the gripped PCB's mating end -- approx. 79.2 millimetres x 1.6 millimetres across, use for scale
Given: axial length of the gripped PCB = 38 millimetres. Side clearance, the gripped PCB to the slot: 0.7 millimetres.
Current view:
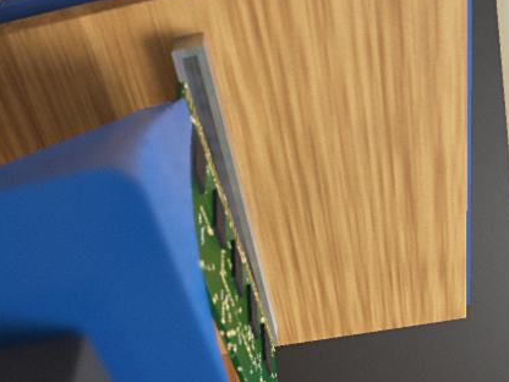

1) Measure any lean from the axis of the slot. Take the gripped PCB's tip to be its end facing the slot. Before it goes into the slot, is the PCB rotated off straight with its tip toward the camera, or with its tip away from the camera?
It's rotated with its tip toward the camera.

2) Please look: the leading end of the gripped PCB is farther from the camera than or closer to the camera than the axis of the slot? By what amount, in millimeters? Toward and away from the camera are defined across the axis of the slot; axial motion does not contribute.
0 mm

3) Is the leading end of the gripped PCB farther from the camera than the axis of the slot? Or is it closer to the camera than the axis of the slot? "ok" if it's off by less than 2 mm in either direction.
ok

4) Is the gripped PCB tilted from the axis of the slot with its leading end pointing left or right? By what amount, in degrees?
1° left

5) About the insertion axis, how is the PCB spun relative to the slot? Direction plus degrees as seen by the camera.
CCW 2°

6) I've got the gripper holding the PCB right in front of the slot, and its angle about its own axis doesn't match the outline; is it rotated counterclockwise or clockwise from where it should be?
It's rotated 2° counterclockwise from where it should be.
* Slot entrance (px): (233, 222)
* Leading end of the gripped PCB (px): (233, 232)
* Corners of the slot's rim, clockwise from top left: (182, 60), (197, 57), (270, 339), (259, 341)
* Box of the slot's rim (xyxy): [182, 57, 270, 341]
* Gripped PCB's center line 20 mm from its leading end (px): (235, 296)
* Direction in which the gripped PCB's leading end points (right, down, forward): [-0.01, -0.72, 0.69]
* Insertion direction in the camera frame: [0.01, -0.65, 0.76]
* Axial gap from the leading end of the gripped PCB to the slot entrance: 4 mm
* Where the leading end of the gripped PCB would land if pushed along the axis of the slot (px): (233, 222)
